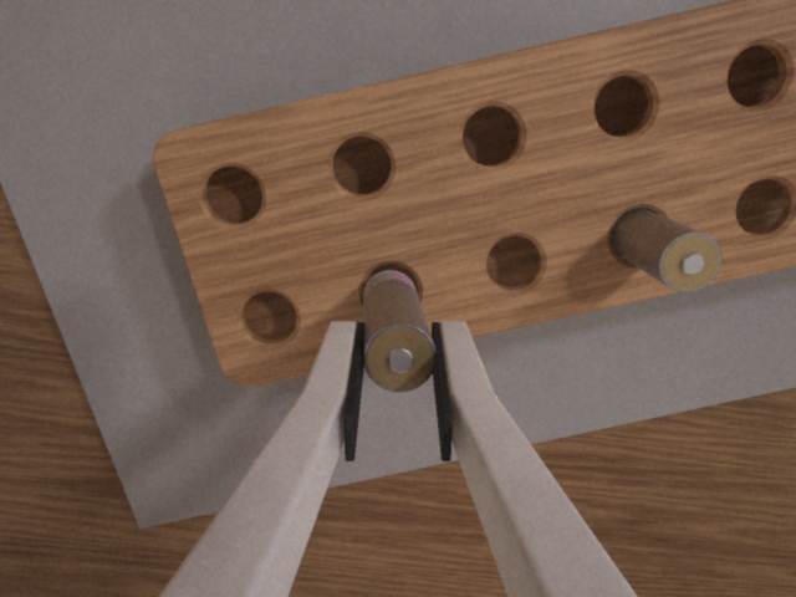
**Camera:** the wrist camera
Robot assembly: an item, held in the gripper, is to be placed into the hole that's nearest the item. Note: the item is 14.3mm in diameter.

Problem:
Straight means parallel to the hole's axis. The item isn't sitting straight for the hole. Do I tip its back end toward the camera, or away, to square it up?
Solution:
Away

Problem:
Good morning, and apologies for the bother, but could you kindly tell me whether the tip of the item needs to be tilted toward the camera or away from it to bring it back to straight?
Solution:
Toward
